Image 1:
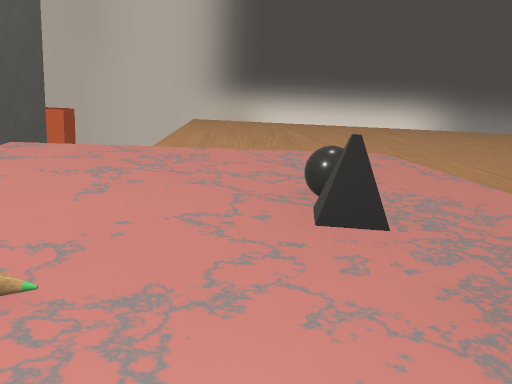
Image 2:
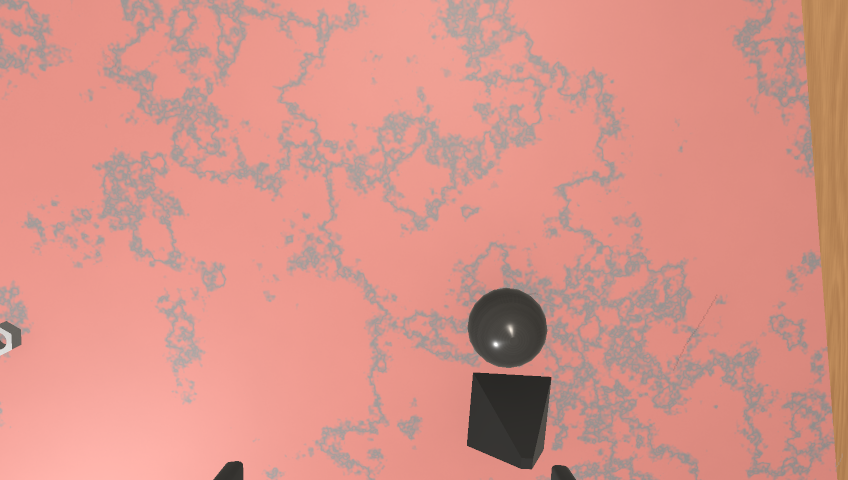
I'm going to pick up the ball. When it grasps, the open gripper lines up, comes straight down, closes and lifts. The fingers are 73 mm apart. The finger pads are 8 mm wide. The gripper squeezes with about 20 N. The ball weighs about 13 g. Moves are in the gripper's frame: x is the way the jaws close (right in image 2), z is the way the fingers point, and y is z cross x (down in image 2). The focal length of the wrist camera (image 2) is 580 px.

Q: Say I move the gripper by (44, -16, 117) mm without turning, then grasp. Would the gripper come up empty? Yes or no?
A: Yes

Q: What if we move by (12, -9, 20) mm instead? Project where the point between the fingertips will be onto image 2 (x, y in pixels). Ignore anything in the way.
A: (443, 404)
